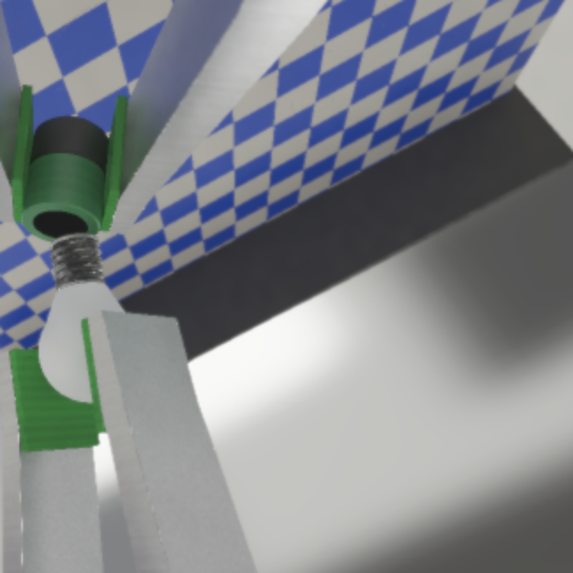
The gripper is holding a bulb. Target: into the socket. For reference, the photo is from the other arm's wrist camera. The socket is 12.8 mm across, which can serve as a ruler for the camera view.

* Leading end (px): (74, 242)
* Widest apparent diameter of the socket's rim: 56 px
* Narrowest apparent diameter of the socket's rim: 28 px
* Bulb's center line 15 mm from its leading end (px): (83, 303)
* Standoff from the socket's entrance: 0.17 cm
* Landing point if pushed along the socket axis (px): (74, 235)
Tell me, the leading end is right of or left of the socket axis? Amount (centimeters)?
Right, 0.36 cm
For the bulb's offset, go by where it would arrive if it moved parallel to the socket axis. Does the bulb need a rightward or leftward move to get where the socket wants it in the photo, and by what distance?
Leftward, 3.6 mm
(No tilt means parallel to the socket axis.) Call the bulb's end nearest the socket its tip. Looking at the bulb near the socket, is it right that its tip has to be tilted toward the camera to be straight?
No
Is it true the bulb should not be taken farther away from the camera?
Yes
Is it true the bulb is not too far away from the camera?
No
